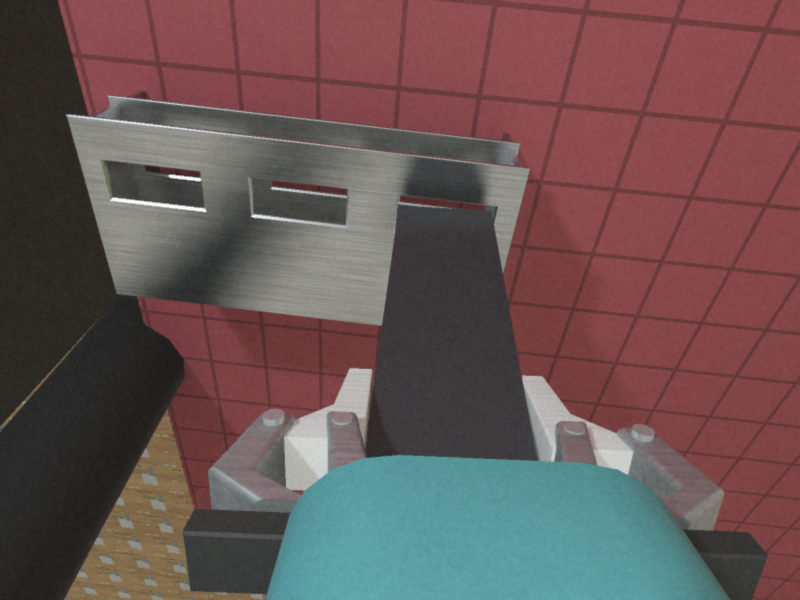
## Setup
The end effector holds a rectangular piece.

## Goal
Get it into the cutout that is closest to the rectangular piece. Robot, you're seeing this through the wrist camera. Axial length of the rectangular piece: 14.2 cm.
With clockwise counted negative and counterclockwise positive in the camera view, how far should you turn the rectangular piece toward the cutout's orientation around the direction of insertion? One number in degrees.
-3.0°
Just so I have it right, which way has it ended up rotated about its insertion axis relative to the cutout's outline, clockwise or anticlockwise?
Anticlockwise
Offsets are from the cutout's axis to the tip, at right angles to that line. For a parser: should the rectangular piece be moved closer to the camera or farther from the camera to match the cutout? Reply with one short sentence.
It should be moved farther from the camera.
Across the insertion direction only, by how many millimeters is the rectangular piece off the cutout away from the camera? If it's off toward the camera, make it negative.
-4.9 mm
